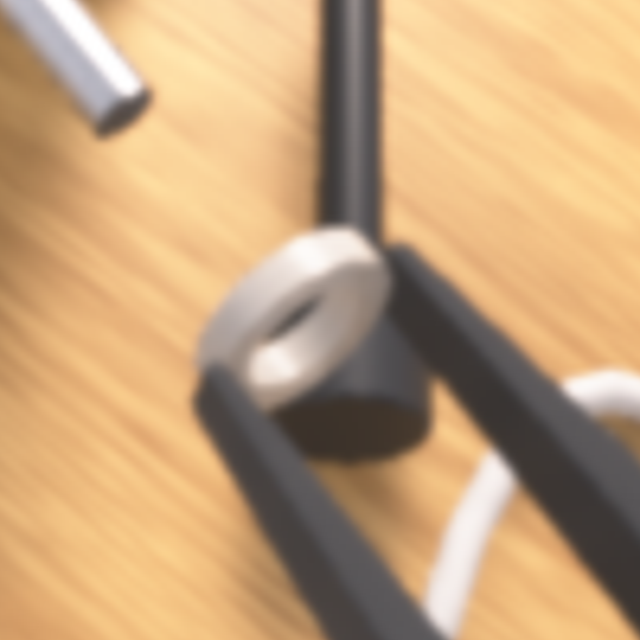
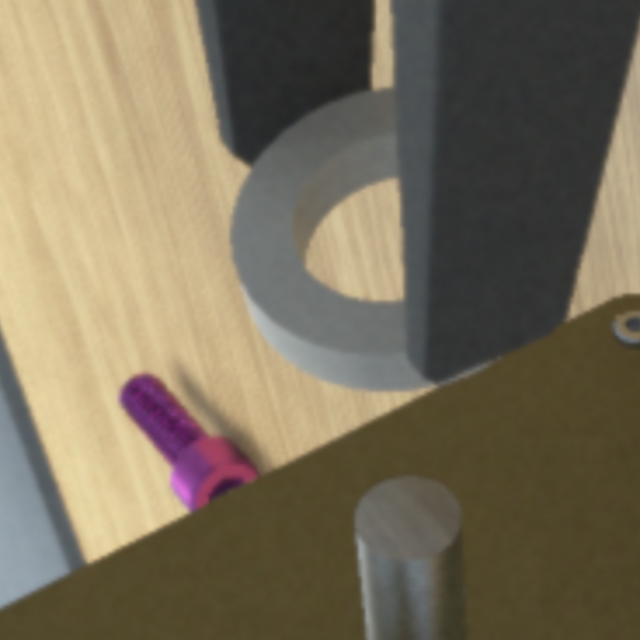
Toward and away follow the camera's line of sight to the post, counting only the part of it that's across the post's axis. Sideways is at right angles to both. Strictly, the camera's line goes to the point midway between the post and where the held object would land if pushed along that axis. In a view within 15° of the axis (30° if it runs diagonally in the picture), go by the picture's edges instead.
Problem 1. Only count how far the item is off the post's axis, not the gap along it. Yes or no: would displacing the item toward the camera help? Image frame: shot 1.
Yes

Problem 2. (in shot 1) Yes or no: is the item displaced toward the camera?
No

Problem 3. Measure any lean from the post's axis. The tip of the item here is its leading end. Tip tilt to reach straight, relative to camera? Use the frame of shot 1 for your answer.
9° toward the camera.
